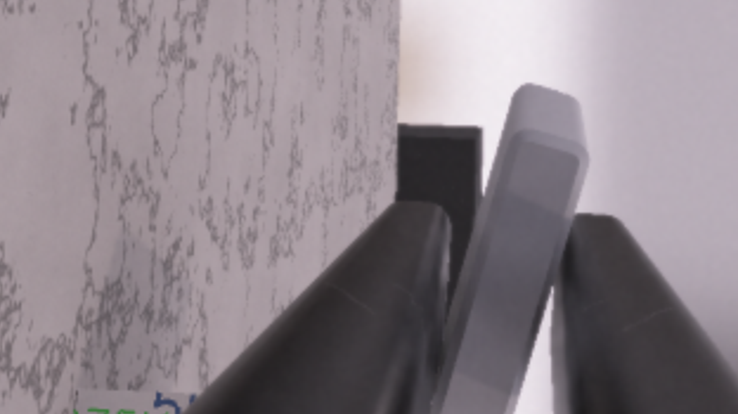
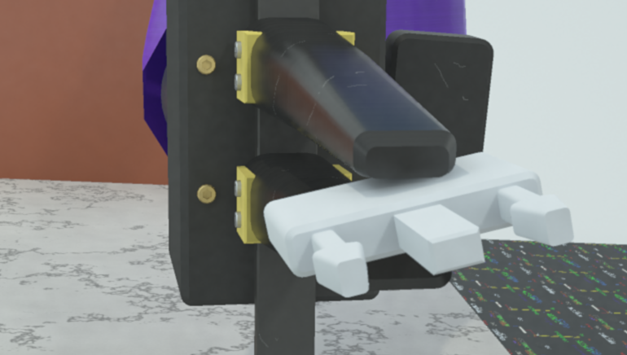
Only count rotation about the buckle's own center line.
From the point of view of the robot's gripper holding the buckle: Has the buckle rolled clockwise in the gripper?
Yes
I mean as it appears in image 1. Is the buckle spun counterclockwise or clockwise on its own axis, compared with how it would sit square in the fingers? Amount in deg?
Clockwise, 12°
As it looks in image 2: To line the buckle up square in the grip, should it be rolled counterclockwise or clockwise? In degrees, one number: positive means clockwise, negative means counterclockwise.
12
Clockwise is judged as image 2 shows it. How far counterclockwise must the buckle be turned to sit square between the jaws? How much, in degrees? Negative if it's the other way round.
-12
